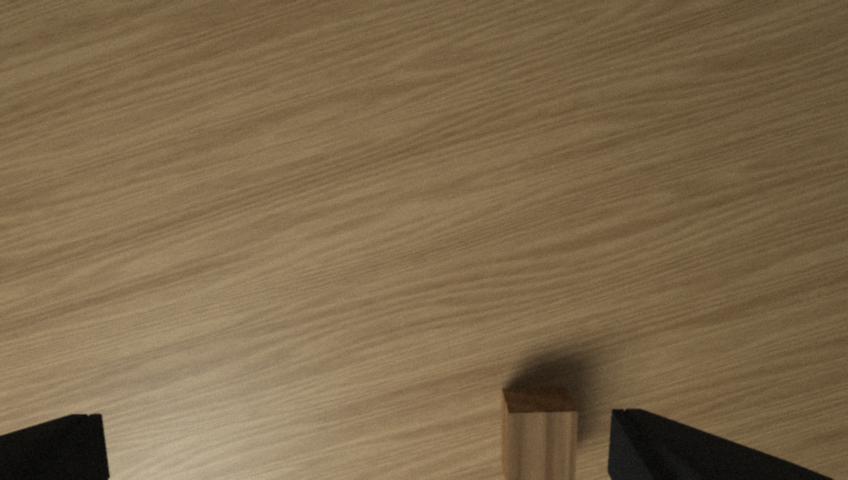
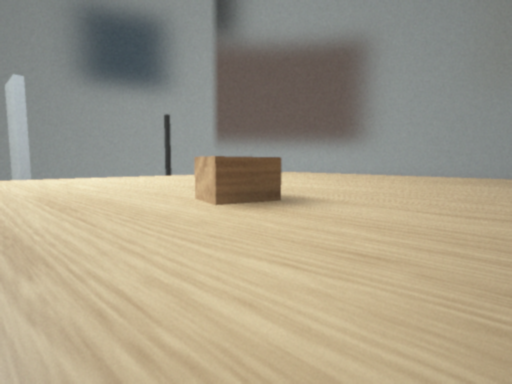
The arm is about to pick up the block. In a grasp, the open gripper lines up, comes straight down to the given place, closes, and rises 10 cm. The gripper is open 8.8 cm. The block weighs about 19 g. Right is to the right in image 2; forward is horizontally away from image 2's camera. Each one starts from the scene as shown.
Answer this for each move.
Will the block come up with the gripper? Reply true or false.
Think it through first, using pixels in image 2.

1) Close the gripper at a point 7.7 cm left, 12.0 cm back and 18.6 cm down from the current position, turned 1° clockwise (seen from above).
Open fingertips: (180, 185) and (233, 200)
Their height above the table: 0.5 cm
Way in: clear.
The fingers overlap it by 1.9 cm from their tips.
Width at the pads: 3.0 cm
Once gripped, the pads press on it head-on.
Weight: about 19 g
Center of mass: (237, 178), 1.9 cm horizontally from the middle of where it's gripped
The pads can hold that.
Answer: true

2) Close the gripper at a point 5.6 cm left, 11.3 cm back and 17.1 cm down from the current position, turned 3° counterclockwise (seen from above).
Open fingertips: (207, 163) and (287, 163)
Their height above the table: 2.1 cm
Way in: clear.
The fingers overlap it by 0.4 cm from their tips.
Width at the pads: 3.1 cm
Once gripped, the pads press on it head-on.
Weight: about 19 g
Center of mass: (237, 178), 0.0 cm horizontally from the middle of where it's gripped
The pads can hold that.
Answer: true

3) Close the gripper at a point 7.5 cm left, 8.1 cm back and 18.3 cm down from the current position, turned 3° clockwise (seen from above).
Open fingertips: (197, 178) and (240, 186)
Their height above the table: 0.9 cm
Way in: a finger hits the block at (251, 158).
Answer: false

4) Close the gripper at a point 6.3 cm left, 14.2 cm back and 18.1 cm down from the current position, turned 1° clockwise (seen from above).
Open fingertips: (193, 180) and (269, 194)
Their height above the table: 1.1 cm
Way in: clear.
The fingers overlap it by 1.4 cm from their tips.
They meet a corner or a slope.
That's too steep for friction to hold.
Answer: false

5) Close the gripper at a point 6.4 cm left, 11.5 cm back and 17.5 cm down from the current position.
Open fingertips: (200, 169) and (266, 174)
Their height above the table: 1.6 cm
Way in: clear.
The fingers overlap it by 0.8 cm from their tips.
Width at the pads: 3.1 cm
Once gripped, the pads press on it head-on.
Weight: about 19 g
Center of mass: (237, 178), 0.7 cm horizontally from the middle of where it's gripped
The pads can hold that.
Answer: true

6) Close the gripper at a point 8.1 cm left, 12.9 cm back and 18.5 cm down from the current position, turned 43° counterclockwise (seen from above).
Open fingertips: (122, 187) and (270, 193)
Their height above the table: 0.7 cm
Way in: clear.
The fingers overlap it by 1.8 cm from their tips.
They meet a corner or a slope.
That's too steep for friction to hold.
Answer: false
